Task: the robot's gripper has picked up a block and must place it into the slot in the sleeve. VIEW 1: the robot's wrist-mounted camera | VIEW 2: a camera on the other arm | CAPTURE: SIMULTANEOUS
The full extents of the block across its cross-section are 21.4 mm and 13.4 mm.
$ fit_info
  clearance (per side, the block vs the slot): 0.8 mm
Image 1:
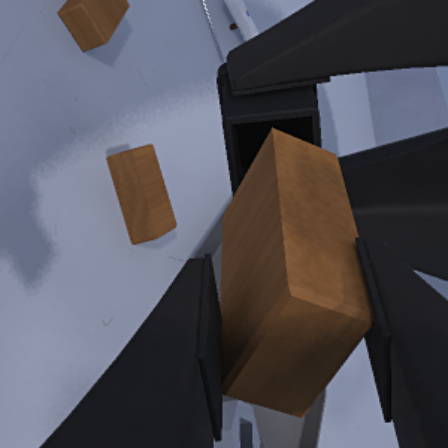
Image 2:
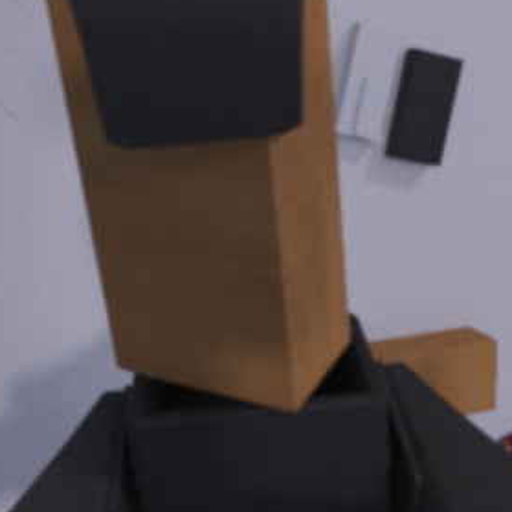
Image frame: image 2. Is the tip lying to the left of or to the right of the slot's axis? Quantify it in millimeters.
left, 2 mm

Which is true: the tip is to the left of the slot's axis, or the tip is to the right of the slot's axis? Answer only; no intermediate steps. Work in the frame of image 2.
left

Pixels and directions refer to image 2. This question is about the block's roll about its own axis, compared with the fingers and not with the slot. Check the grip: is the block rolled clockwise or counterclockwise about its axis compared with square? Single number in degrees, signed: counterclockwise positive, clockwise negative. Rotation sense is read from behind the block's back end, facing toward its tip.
-32

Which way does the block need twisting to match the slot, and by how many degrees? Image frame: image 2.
Counterclockwise, 32°

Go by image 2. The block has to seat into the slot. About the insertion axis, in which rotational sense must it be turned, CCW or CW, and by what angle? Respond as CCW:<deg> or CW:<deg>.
CCW:32

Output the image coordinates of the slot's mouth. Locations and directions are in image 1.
(276, 173)

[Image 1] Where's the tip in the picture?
(278, 182)

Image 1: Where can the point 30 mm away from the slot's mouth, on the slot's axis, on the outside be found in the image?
(288, 281)

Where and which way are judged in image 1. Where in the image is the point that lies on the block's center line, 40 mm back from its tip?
(295, 350)

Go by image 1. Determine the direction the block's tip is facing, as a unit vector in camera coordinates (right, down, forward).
[-0.05, -0.45, 0.89]

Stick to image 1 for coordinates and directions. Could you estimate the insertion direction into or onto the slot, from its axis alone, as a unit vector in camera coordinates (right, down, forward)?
[-0.05, -0.43, 0.90]

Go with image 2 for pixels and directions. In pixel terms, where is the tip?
(234, 360)

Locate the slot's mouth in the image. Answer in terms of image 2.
(252, 361)

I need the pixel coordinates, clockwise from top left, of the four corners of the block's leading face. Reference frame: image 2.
(129, 371), (188, 320), (339, 349), (292, 412)

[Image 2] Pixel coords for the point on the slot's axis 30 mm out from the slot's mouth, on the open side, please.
(225, 88)

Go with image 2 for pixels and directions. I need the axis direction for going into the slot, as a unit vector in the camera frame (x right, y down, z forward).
[0.09, 0.93, 0.36]

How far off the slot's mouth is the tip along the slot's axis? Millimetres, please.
0 mm

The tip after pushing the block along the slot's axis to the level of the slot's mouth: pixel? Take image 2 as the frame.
(234, 363)

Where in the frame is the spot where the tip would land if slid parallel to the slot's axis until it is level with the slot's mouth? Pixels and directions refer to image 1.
(278, 181)
